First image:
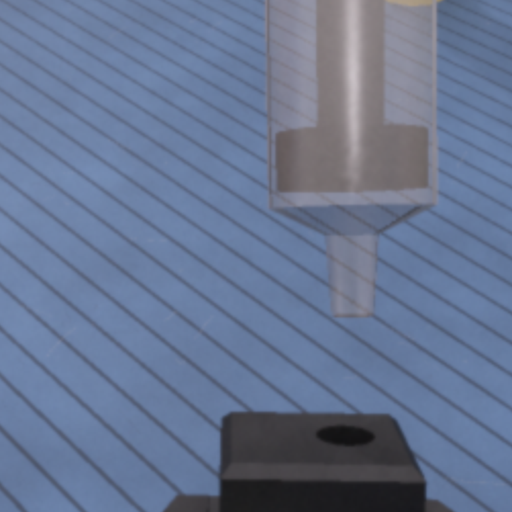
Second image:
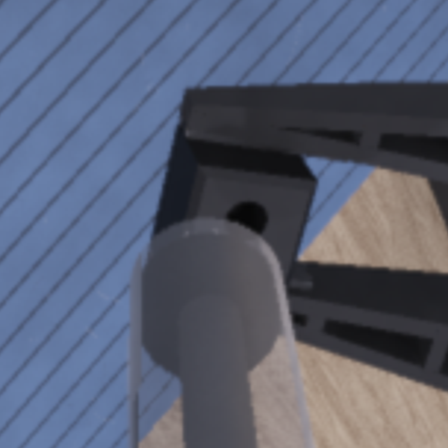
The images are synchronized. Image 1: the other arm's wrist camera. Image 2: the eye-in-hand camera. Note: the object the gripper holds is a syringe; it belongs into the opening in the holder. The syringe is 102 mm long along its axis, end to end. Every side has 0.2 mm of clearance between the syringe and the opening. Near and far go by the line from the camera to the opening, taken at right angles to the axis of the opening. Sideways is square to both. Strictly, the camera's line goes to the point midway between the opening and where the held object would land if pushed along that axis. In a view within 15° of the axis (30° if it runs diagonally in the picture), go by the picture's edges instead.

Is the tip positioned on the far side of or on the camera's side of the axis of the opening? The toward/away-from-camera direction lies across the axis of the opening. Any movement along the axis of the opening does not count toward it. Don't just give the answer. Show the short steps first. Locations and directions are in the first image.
The first image: tip at (352, 315), opening at (345, 435)
The second image: tip at (201, 240), opening at (246, 221)
Let g be the gap along the axis, d the offset away from the first image's camera, and s the offset to the right in the first image
s ≈ 0.2 mm
In the first image it looks 12.8 mm out along the axis: 0.94 g + 0.35 d = 12.8
In the second image it looks -0.4 mm out along the axis: 0.5 g - 0.62 d - 0.61 s = -0.4
Solving: g = 10.3 mm, d = 8.8 mm
Answer: far side

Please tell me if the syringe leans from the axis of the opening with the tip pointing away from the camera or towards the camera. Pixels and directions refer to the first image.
towards

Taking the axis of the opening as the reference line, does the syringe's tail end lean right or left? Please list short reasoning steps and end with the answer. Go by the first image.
Tip at (352, 315)
20 mm back along its center line: (350, 128)
If it were straight, that would be at (360, 127)
The difference has a component of 9.4 px left
At about 9.65 px/mm, that's 9.4 / 9.65 = 1.0 mm
Its tail end leans asin(1.0 / 20) = 3° that way, so its tip points right
Answer: left
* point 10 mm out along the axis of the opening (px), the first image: (349, 340)
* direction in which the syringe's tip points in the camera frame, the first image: [0.02, 1.00, 0.08]
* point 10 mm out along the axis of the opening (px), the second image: (264, 256)
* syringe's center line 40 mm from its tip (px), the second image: (219, 431)
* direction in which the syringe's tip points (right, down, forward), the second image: [0.00, -0.56, 0.83]
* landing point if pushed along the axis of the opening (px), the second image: (185, 204)
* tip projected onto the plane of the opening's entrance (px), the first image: (348, 407)

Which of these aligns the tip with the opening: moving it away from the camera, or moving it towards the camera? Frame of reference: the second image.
away

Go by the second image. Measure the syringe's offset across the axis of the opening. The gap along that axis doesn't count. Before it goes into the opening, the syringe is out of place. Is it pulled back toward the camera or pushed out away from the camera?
Pulled back

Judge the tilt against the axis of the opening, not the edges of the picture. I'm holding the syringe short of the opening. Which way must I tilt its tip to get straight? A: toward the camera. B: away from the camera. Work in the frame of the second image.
A
